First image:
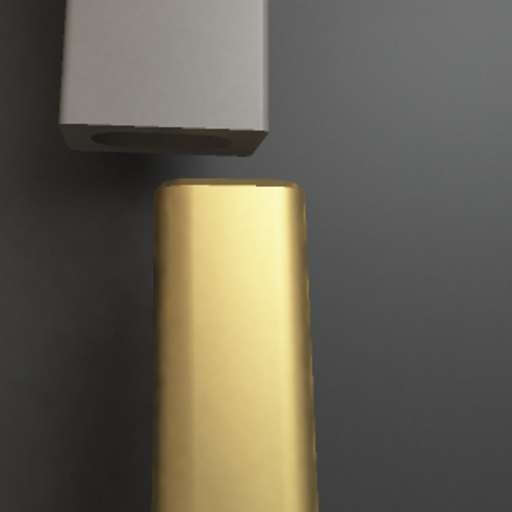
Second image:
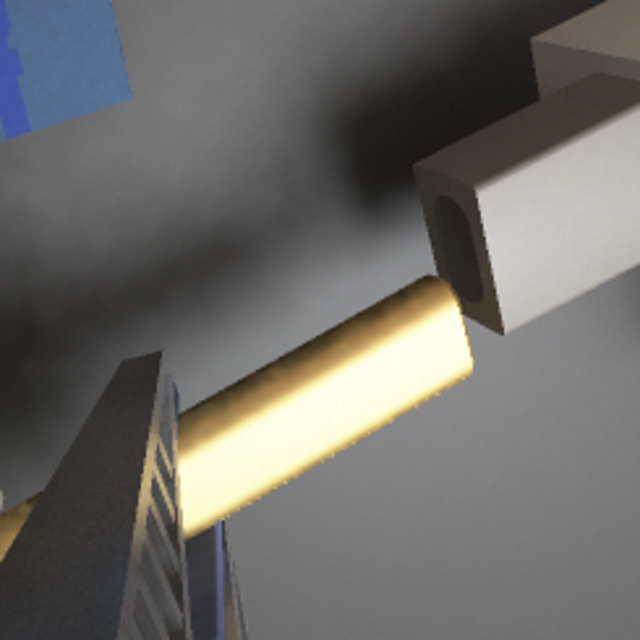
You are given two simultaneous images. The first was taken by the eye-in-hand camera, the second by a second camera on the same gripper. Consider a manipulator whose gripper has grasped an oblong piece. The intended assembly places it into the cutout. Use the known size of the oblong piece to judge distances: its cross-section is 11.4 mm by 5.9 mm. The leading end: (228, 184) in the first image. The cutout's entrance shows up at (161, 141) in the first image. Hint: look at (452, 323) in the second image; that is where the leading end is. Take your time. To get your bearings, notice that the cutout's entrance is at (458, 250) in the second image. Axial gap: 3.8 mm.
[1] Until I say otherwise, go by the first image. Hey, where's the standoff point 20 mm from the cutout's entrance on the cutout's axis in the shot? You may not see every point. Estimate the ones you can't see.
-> (153, 398)
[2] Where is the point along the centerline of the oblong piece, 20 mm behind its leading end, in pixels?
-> (233, 465)
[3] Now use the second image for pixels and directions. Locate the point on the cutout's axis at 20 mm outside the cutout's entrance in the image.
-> (278, 343)
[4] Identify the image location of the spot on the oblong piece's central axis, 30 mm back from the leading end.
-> (183, 477)
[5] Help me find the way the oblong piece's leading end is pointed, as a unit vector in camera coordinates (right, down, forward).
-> [0.86, -0.49, 0.14]
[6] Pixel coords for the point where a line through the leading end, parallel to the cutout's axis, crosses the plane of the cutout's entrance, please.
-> (486, 305)
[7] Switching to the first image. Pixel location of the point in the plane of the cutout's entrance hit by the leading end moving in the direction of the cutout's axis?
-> (228, 135)
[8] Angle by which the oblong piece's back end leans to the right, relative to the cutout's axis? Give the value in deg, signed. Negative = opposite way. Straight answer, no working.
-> 1
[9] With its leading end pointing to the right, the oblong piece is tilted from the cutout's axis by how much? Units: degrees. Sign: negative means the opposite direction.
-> -1
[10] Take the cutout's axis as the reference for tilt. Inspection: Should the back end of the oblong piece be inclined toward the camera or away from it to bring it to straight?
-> The back end should be inclined 2° away from the camera.
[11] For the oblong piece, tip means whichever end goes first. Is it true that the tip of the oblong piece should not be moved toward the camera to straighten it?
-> No
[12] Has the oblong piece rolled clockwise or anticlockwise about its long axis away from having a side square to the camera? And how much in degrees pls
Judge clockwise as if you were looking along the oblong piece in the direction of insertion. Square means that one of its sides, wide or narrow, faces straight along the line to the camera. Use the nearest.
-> Clockwise, 7 degrees
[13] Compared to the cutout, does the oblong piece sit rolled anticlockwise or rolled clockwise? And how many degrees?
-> 0 degrees
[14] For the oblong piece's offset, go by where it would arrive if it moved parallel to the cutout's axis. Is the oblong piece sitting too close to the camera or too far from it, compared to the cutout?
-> Too close
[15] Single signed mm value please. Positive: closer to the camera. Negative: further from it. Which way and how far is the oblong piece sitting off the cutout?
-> 3
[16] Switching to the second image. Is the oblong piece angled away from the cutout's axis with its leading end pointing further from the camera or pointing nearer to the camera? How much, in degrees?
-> Further, 1 degree
